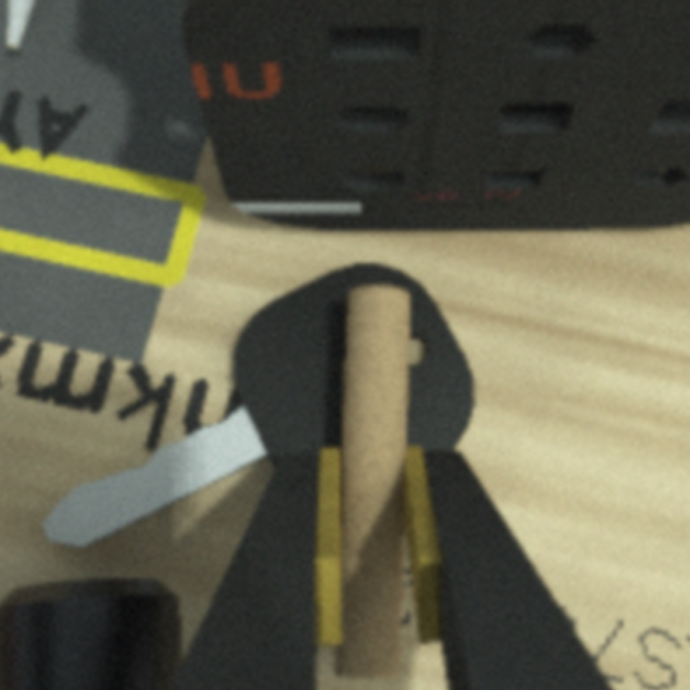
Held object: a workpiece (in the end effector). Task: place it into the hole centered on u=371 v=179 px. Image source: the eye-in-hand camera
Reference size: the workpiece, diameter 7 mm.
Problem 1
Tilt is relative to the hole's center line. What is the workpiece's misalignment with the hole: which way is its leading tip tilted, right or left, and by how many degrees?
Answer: Right, 2 degrees
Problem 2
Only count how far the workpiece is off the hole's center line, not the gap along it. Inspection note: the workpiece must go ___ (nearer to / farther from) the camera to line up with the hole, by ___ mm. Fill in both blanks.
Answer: Nearer to, 7 mm
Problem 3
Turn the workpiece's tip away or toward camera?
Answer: away
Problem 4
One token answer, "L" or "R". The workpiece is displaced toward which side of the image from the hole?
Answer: R
